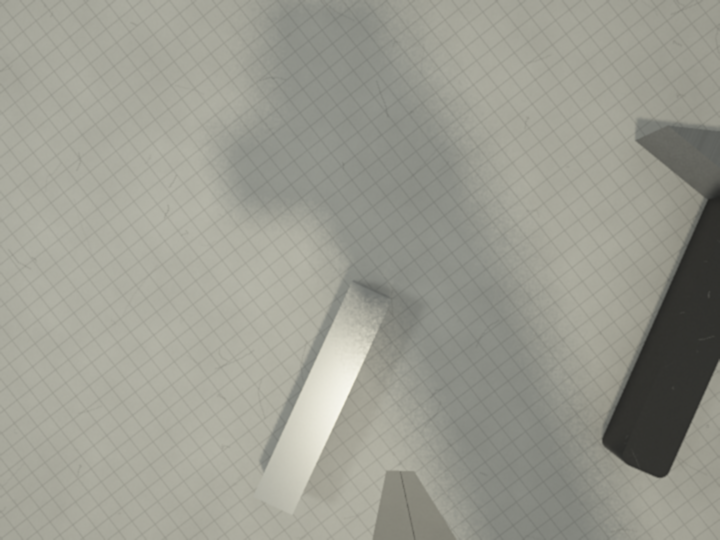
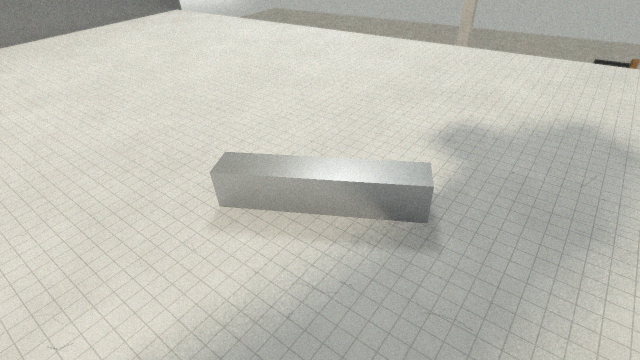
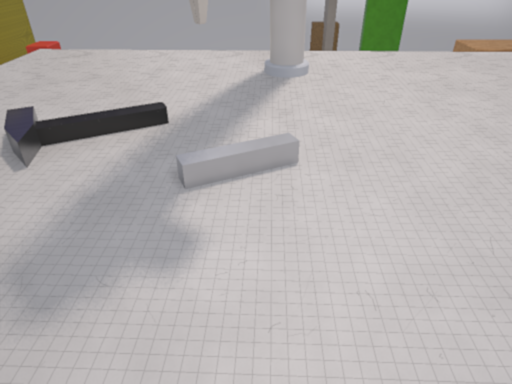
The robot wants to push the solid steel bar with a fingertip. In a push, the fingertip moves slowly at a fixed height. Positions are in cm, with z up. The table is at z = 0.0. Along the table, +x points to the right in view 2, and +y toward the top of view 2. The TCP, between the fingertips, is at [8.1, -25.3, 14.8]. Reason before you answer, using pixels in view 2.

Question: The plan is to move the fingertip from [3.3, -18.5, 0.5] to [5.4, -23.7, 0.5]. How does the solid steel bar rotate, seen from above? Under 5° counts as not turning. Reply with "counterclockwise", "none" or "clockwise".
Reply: Center of mass: [320, 185]
Path: [282, 167] to [309, 213]
Looking along the push, its line passes 1.3 cm right of the center of mass.
Pushing on the right turns it counterclockwise.
Answer: counterclockwise
